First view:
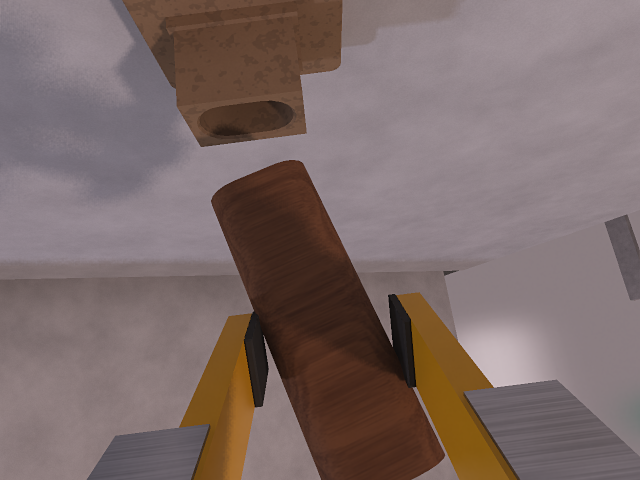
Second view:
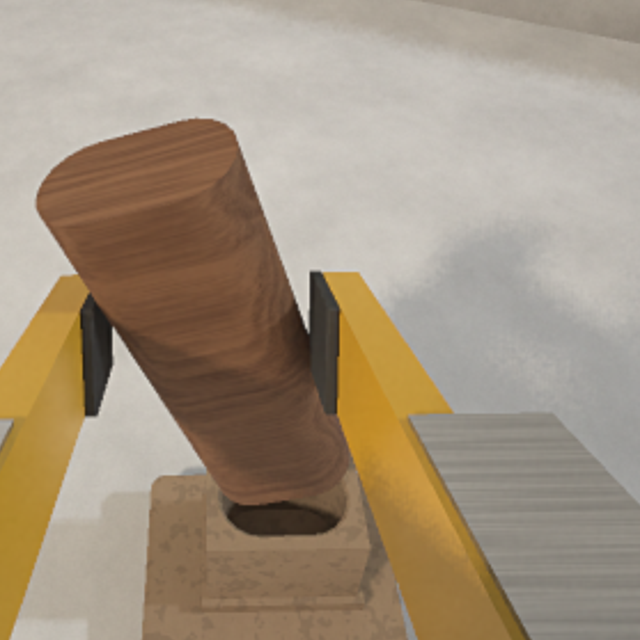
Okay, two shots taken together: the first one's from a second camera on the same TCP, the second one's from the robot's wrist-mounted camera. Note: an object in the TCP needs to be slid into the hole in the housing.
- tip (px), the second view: [281, 459]
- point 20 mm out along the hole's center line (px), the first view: [251, 169]
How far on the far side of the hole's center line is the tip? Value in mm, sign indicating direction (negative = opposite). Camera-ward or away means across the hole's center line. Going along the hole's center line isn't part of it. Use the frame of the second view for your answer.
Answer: -5.9
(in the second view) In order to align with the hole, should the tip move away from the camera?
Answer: yes
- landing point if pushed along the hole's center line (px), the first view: [251, 112]
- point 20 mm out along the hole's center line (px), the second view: [287, 457]
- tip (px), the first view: [259, 185]
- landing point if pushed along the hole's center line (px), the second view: [275, 515]
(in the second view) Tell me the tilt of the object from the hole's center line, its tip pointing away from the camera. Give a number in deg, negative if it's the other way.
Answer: 5
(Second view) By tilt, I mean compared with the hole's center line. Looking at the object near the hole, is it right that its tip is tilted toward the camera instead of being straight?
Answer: No
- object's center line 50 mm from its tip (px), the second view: [222, 343]
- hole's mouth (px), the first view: [247, 121]
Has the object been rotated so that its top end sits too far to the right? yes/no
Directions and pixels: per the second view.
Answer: no
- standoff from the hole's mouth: 29.0 mm
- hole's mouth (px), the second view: [283, 495]
